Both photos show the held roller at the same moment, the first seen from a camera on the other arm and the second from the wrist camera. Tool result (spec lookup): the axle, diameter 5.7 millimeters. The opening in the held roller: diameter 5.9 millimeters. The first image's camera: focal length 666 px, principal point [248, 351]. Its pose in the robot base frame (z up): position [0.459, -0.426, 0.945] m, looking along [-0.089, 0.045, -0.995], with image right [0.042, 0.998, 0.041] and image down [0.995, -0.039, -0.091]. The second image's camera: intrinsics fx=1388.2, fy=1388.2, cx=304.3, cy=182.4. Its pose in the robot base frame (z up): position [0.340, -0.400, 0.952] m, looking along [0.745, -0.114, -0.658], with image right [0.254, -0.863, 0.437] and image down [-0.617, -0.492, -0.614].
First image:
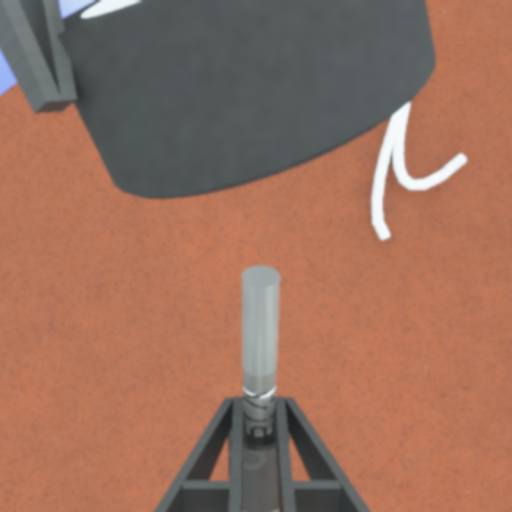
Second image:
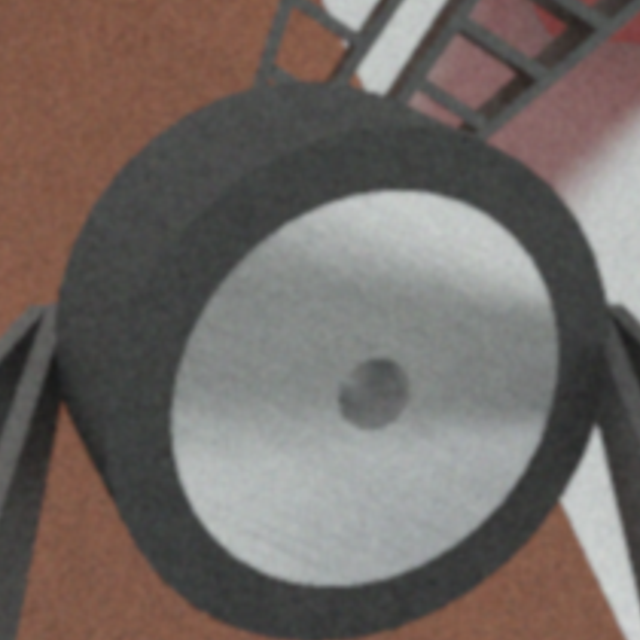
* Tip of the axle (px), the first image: [260, 276]
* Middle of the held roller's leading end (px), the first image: [267, 117]
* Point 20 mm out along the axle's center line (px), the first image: [262, 148]
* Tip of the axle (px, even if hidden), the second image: [258, 305]
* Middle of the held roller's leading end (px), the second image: [288, 313]
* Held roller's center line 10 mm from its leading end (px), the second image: [332, 354]
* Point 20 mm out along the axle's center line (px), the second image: [280, 322]
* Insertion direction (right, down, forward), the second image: [-0.14, 0.01, 0.99]
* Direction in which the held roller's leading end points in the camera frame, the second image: [-0.36, -0.25, 0.90]
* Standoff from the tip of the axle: 24 mm
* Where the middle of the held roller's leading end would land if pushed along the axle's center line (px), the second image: [259, 293]
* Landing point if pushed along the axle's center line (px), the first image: [264, 280]
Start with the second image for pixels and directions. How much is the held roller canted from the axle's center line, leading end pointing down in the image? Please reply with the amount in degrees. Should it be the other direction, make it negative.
-15
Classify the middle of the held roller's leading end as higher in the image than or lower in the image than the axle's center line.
Higher
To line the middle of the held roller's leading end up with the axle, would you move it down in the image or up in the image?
Down
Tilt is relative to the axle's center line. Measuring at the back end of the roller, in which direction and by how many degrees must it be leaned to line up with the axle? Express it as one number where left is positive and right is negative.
+14°
